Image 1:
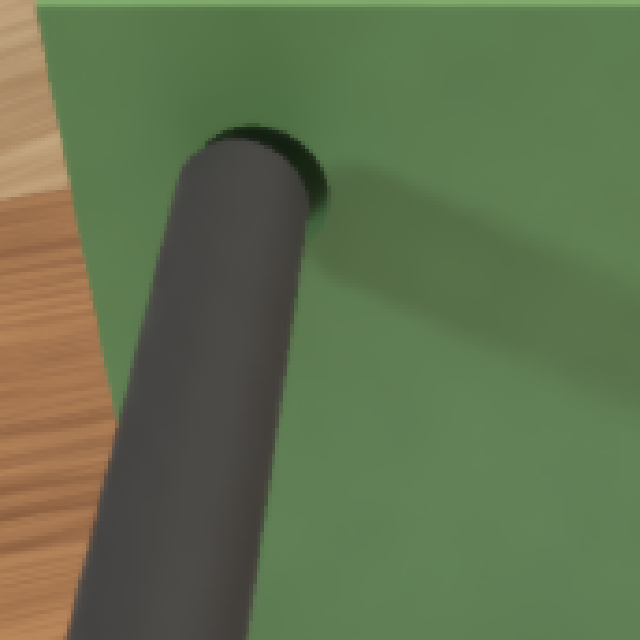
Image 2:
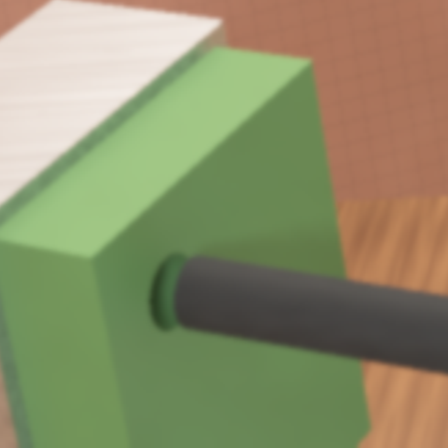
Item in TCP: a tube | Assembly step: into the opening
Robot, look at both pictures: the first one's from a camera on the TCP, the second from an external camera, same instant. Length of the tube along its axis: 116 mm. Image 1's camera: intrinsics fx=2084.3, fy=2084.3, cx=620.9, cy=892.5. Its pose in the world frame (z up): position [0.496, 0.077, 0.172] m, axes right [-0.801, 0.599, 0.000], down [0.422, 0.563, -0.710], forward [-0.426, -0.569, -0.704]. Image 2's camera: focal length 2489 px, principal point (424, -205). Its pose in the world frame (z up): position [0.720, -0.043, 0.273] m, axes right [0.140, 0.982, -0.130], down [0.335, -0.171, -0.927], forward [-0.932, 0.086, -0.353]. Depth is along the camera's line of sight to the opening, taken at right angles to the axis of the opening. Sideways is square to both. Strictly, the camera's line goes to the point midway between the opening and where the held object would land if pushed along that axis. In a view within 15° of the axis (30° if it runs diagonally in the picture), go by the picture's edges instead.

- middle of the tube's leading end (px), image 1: (242, 203)
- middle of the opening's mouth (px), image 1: (260, 192)
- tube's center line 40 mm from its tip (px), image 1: (181, 517)
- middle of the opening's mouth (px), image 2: (172, 292)
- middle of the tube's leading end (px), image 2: (193, 292)
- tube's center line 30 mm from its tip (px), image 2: (393, 326)
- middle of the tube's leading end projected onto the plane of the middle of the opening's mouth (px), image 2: (167, 287)
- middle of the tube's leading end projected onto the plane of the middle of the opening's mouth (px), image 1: (249, 177)

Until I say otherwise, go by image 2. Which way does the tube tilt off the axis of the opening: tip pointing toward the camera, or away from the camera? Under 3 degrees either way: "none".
none

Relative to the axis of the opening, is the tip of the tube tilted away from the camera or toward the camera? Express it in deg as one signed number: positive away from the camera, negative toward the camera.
-2

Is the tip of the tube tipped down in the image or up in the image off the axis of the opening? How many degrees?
down, 1 degree

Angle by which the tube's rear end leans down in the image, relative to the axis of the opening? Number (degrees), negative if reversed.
-1

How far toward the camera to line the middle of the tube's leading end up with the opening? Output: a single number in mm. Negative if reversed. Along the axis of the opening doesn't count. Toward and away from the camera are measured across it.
-1.3

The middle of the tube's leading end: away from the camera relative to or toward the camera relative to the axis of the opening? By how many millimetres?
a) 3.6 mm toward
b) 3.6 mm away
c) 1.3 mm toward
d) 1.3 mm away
c

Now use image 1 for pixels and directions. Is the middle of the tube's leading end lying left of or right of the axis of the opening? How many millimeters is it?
left, 1.1 mm

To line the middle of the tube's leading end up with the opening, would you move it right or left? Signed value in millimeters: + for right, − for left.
+1.1

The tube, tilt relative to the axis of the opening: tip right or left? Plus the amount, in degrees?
left, 2 degrees

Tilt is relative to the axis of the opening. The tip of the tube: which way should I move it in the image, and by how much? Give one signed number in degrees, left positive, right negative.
-2°
